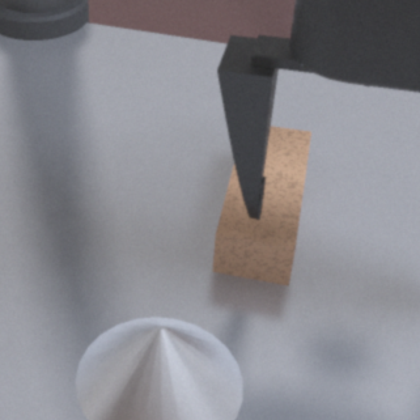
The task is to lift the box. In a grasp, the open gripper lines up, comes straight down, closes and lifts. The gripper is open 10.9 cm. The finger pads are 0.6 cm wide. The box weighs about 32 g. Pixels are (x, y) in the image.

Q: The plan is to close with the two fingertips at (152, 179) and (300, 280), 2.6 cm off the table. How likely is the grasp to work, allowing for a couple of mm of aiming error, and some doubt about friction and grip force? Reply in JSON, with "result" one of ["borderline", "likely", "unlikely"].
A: {"result": "unlikely"}
